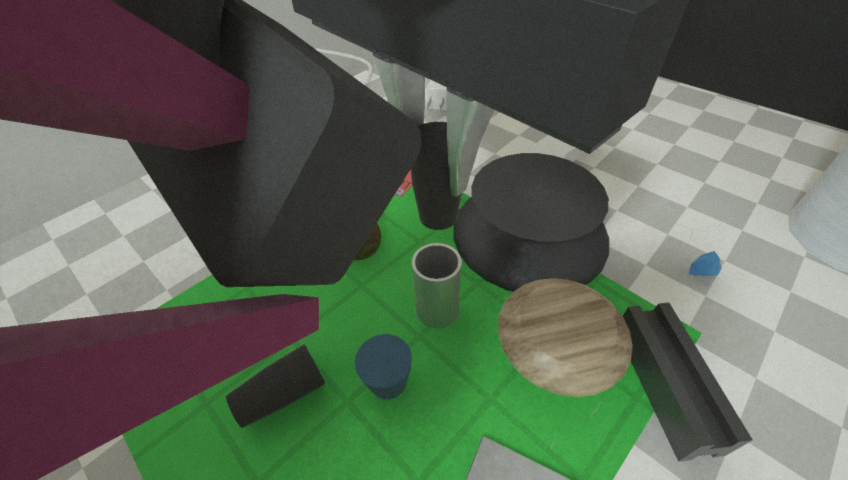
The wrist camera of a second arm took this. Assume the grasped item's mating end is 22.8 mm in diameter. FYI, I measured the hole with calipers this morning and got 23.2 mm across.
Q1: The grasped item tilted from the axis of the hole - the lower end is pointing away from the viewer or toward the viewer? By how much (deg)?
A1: 0°
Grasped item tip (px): [438, 216]
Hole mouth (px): [436, 261]
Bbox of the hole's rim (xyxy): [414, 245, 458, 278]
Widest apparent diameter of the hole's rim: 43 px
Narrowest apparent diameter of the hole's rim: 33 px
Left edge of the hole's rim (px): [414, 261]
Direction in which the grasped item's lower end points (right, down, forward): [0.04, 0.68, 0.73]
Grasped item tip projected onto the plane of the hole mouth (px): [438, 261]
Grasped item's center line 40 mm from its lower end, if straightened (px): [437, 144]
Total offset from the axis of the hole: 1.2 mm
